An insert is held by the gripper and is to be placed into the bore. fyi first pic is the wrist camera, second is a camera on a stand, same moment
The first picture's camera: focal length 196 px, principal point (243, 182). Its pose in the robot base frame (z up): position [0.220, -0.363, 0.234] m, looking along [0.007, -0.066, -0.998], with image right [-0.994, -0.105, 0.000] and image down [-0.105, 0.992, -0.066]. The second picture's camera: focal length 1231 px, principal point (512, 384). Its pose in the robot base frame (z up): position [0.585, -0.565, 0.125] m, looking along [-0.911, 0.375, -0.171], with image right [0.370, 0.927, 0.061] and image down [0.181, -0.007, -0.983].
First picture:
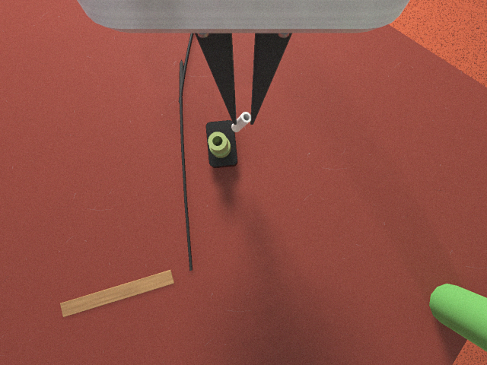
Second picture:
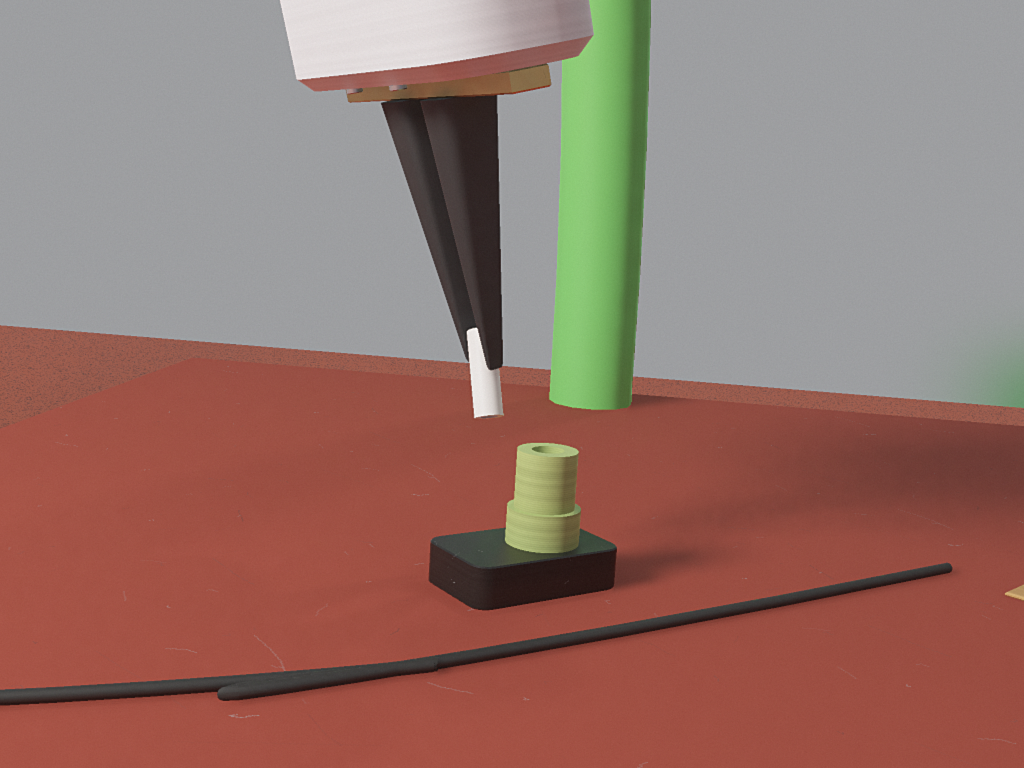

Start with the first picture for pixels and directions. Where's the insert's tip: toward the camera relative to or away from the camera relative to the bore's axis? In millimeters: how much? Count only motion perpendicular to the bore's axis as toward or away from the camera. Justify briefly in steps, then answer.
The first picture: leading end at (235, 127), bore at (217, 141)
The second picture: leading end at (489, 416), bore at (548, 449)
Let g be the gap along the axis, d the offset away from the first picture's camera, and s the offset to the right in the first picture
s ≈ 20.9 mm
In the first picture it looks 4.1 mm out along the axis: 0.3 g + 0.94 d - 0.17 s = 4.1
In the second picture it looks 9.0 mm out along the axis: 0.98 g - 0.16 d + 0.15 s = 9.0
Solving: g = 7.0 mm, d = 5.9 mm
Answer: away, 5.9 mm

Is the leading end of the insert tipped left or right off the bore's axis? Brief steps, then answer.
Leading end at (235, 127)
20 mm back along its center line: (243, 120)
If it were straight, that would be at (235, 119)
The difference has a component of 7.7 px right
At about 1.16 px/mm, that's 7.7 / 1.16 = 6.6 mm
Its tail end leans asin(6.6 / 20) = 19° that way, so its leading end points left
Answer: left

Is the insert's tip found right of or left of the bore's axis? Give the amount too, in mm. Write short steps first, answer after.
Leading end at (235, 127), bore at (217, 141)
Gap along the axis ≈ 6.8 mm
Pushed straight in, it lands at (236, 129)
Its miss has a component of 21.0 px right
Scale that way ≈ 1.01 px/mm
Offset = 21.0 / 1.01 = 20.8 mm
Answer: right, 20.8 mm

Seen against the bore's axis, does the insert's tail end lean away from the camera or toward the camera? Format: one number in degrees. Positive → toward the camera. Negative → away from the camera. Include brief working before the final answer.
Leading end at (235, 127)
20 mm back along its center line: (243, 120)
If it were straight, that would be at (235, 119)
The difference has a component of 2.4 px toward the camera
At about 1.13 px/mm, that's 2.4 / 1.13 = 2.1 mm
Its tail end leans asin(2.1 / 20) = 6° that way, so its leading end points away from the camera
Answer: 6
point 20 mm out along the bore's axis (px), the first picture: (214, 134)
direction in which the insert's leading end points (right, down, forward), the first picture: [-0.35, 0.05, 0.94]
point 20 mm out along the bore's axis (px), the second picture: (552, 385)
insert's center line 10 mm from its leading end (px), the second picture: (486, 385)
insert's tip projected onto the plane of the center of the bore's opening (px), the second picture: (487, 438)

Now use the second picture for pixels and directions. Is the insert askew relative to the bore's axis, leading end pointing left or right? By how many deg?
right, 9°

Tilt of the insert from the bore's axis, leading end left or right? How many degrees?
right, 9°
